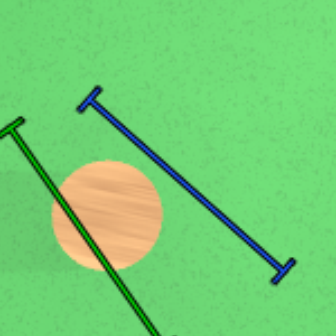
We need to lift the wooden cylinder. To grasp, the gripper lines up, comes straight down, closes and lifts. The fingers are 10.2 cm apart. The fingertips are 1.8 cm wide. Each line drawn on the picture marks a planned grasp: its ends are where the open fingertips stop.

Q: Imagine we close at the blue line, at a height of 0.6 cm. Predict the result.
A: A finger catches its edge, and pushes it aside.
